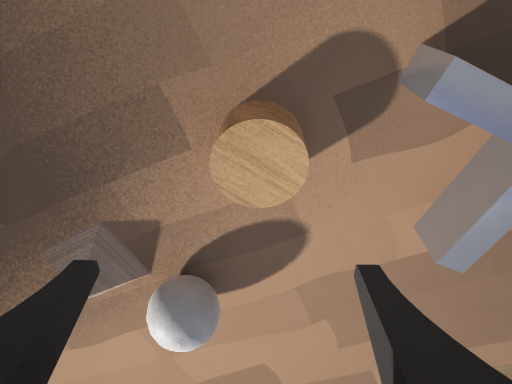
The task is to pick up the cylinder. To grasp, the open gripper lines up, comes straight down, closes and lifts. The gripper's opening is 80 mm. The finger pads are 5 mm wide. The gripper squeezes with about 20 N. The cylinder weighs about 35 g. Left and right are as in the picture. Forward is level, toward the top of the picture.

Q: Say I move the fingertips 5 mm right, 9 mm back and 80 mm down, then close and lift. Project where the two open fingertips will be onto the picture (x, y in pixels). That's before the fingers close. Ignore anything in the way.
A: (175, 170) and (326, 172)

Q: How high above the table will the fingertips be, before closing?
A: 25 mm

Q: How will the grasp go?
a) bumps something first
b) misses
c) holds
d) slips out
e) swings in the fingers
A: c
